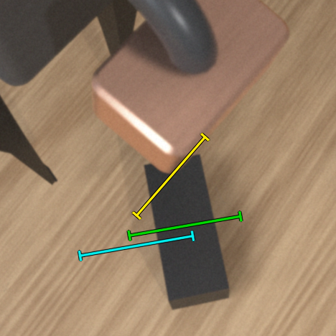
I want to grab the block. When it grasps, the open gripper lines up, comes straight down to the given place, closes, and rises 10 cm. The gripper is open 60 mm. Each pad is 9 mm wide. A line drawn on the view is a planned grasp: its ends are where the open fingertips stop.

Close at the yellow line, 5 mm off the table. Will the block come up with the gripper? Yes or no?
No
